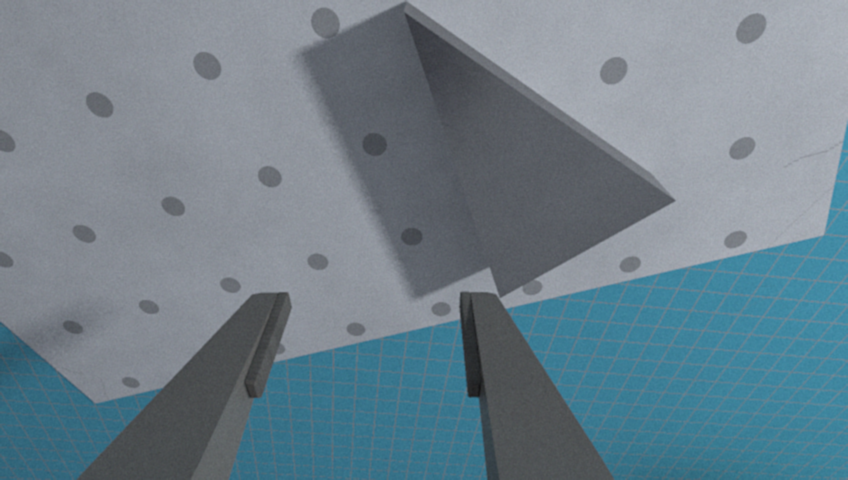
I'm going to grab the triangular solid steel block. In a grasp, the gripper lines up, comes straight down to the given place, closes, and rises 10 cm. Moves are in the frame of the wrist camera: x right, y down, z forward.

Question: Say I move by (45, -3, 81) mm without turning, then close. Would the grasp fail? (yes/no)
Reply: yes

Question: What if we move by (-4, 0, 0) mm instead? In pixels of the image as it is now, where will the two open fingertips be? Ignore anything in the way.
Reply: (273, 298) and (441, 298)
